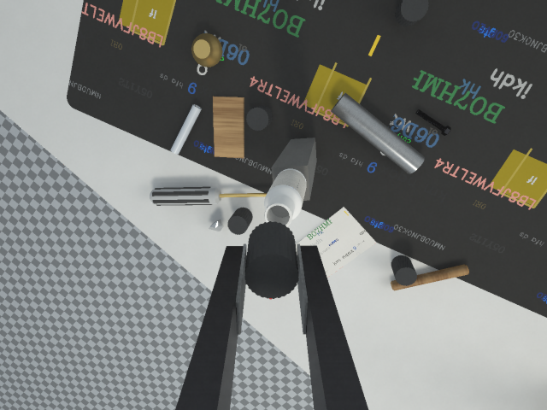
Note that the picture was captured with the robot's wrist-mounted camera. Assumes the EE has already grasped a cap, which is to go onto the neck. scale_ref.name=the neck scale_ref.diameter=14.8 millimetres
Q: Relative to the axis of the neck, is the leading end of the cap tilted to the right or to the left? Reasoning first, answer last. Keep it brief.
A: Leading end at (271,242)
20 mm back along its center line: (271,266)
If it were straight, that would be at (264,262)
The difference has a component of 8.6 px to the right
At about 2.43 px/mm, that's 8.6 / 2.43 = 3.5 mm
Its tail end leans asin(3.5 / 20) = 10° that way, so its leading end points to the left
So: Left
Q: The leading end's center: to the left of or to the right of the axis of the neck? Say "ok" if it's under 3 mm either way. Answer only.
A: ok
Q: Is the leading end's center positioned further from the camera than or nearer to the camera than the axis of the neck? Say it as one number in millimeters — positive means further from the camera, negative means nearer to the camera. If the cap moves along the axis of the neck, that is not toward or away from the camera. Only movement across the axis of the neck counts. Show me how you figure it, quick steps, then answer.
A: Leading end at (271,242), neck at (278,216)
Gap along the axis ≈ 23.8 mm
Pushed straight on, it lands at (278,223)
Its miss has a component of 5.9 px further from the camera
Scale that way ≈ 1.76 px/mm
Offset = 5.9 / 1.76 = 3.4 mm
So: +3.4
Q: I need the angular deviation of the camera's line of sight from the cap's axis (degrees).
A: 30°
